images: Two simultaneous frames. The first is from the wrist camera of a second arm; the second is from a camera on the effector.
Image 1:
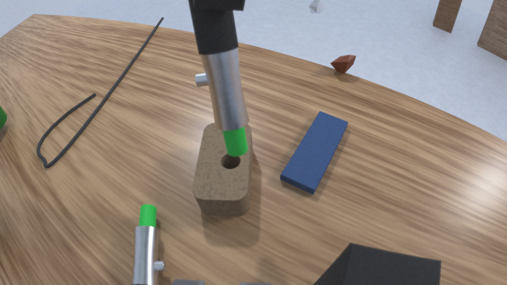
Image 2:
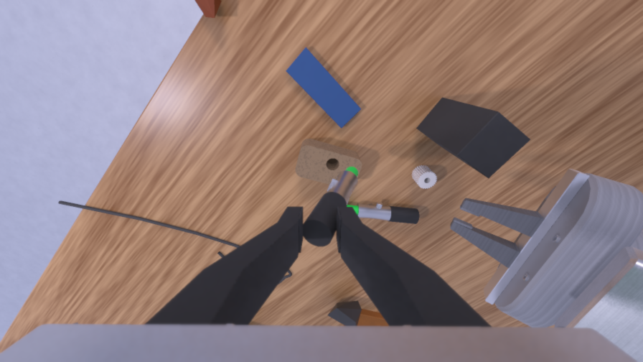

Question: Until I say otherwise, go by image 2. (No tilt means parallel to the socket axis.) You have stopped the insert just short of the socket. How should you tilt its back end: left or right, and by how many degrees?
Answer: Right, 19°

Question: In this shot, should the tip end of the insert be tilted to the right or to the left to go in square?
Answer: It should be tilted to the left.
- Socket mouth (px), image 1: [230, 160]
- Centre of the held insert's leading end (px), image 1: [237, 150]
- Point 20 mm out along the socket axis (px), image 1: [227, 143]
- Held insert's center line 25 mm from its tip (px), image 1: [230, 112]
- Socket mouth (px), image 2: [332, 164]
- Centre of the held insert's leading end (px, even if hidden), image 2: [352, 172]
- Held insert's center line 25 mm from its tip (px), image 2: [345, 183]
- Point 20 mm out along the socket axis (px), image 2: [333, 171]
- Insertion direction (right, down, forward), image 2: [0.00, -0.44, 0.90]
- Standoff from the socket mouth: 0.032 m
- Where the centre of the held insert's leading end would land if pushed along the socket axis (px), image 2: [348, 160]
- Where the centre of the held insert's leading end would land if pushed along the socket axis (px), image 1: [241, 179]

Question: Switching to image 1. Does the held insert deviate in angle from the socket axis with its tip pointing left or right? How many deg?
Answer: 2° right

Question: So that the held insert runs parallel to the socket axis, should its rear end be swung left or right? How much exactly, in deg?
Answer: 2° right
